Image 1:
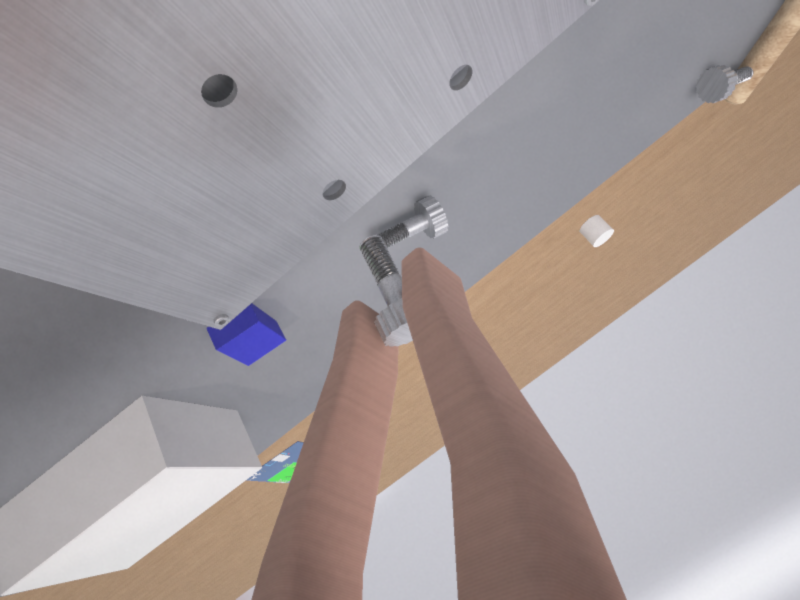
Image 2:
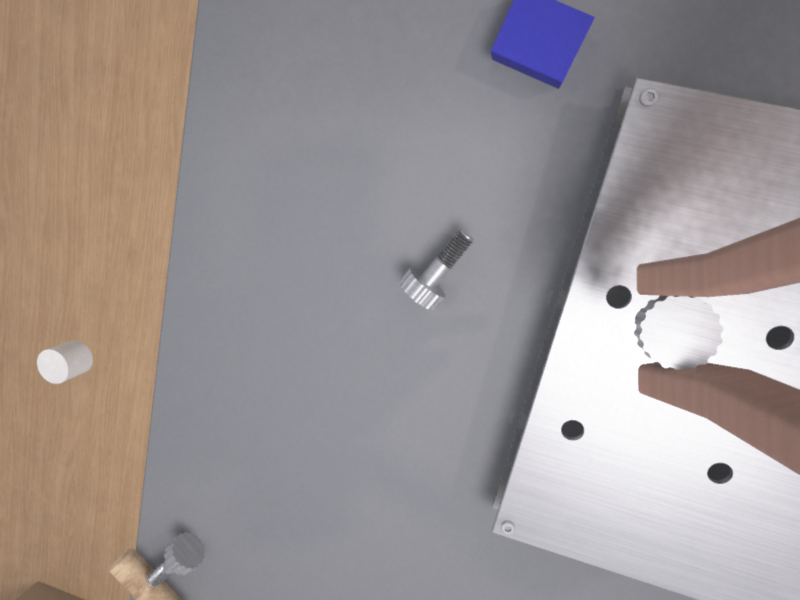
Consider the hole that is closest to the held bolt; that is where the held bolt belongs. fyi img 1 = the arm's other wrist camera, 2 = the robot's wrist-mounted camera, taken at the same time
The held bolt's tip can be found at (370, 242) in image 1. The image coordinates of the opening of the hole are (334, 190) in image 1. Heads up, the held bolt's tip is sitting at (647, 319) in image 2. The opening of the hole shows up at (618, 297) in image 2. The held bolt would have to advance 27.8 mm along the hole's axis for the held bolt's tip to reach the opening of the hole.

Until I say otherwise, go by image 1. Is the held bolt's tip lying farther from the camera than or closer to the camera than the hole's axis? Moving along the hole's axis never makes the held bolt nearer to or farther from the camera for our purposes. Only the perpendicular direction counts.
closer

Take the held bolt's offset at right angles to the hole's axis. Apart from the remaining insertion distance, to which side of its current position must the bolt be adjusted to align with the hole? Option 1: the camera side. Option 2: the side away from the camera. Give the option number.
2

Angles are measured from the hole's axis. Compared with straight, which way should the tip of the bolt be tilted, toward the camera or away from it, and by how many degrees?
Away from the camera, 4°

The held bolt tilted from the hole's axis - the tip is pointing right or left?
right

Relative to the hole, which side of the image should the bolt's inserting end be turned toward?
Left
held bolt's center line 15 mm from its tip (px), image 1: (389, 281)
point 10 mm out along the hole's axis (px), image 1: (347, 209)
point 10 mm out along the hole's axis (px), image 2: (625, 303)
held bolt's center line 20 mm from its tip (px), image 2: (666, 327)
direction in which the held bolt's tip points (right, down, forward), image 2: [0.21, -0.07, 0.97]
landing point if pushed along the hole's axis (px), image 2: (627, 300)
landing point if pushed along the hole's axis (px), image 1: (330, 185)

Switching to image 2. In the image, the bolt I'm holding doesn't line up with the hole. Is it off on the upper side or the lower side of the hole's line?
lower

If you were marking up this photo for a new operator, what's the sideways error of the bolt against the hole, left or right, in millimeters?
Right, 3 mm

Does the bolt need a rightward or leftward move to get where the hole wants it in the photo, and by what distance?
Leftward, 3 mm

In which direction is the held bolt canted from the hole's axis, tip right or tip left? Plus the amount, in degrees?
1° right
